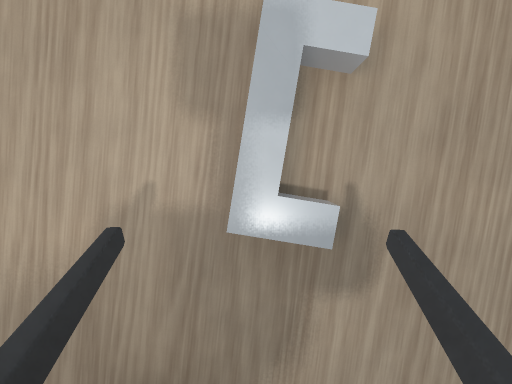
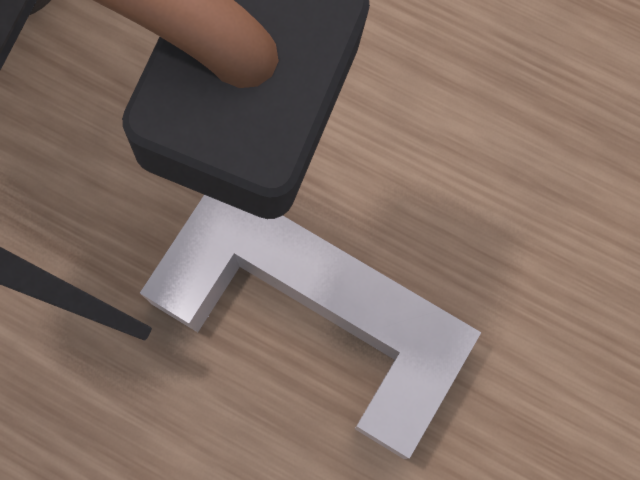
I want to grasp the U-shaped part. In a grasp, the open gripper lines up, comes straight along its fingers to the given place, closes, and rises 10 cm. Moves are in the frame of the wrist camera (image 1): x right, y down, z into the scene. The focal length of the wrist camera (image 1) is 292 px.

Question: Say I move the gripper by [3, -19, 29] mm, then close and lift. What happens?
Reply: The fingers miss it, and close on air.
